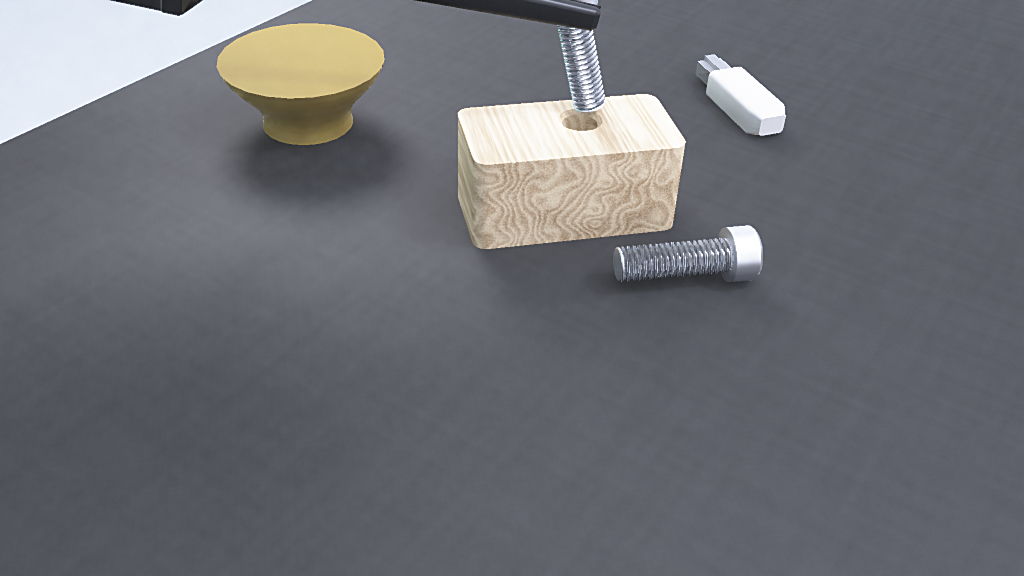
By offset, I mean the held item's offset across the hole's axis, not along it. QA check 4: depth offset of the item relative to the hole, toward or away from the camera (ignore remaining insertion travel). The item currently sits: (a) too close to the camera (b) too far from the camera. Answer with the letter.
b
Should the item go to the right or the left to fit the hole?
It should go to the left.
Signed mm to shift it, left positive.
3.0 mm
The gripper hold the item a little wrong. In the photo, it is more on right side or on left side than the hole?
Right side
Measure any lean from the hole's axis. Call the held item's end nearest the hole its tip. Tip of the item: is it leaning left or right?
Right.
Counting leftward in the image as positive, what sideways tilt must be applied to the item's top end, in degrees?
-14°
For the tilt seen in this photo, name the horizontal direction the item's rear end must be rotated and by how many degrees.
Right, 14°
